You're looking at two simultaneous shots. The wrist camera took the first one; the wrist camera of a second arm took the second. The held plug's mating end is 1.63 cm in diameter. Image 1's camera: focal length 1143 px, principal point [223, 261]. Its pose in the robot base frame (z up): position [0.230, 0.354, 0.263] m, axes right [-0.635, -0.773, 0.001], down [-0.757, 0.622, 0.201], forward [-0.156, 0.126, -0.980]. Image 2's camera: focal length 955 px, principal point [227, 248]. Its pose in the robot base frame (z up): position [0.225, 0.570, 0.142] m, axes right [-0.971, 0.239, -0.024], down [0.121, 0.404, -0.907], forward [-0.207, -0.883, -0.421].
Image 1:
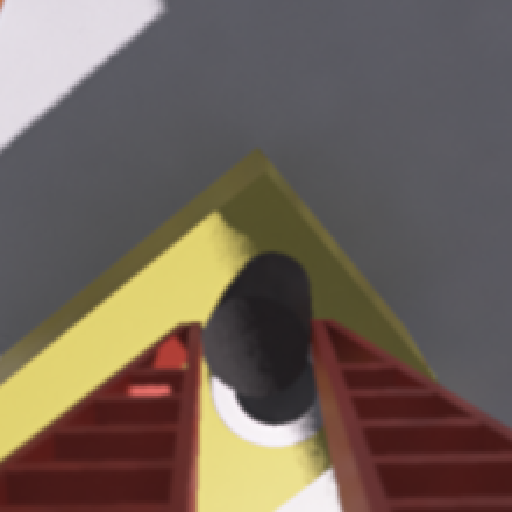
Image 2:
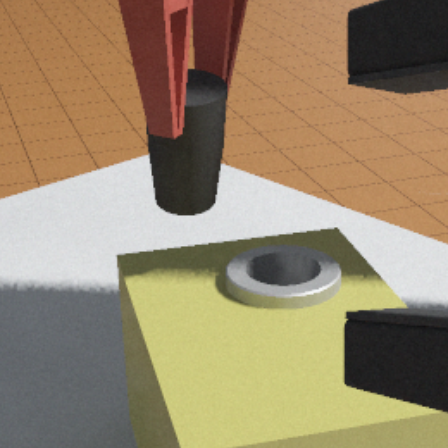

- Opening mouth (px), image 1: [275, 386]
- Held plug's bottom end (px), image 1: [273, 286]
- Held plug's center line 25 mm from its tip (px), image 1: [256, 340]
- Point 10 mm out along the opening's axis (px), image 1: [278, 402]
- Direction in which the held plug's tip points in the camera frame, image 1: [0.15, -0.32, 0.94]
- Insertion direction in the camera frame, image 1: [0.00, -0.20, 0.98]
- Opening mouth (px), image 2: [283, 268]
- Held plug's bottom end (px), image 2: [185, 199]
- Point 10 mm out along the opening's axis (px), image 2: [283, 226]
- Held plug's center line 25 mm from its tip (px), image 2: [185, 97]
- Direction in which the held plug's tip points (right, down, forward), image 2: [-0.03, 0.81, 0.58]
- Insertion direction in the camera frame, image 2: [0.02, 0.91, 0.42]
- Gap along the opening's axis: 13.4 mm
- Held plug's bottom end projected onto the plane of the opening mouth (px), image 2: [188, 253]
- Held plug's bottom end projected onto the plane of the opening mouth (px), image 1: [270, 271]
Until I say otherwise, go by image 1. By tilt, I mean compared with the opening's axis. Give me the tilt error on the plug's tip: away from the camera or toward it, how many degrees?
Toward the camera, 6°
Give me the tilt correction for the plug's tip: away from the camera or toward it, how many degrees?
Away from the camera, 6°
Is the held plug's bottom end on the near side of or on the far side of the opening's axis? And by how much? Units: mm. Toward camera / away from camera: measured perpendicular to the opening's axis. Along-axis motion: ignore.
Near side, 22.8 mm
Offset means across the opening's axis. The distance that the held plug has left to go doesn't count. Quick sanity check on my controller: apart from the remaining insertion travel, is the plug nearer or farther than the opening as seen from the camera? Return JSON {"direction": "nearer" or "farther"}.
{"direction": "nearer"}
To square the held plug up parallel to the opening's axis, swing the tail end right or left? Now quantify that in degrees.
Right, 10 degrees
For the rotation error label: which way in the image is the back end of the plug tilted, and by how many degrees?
Left, 10°
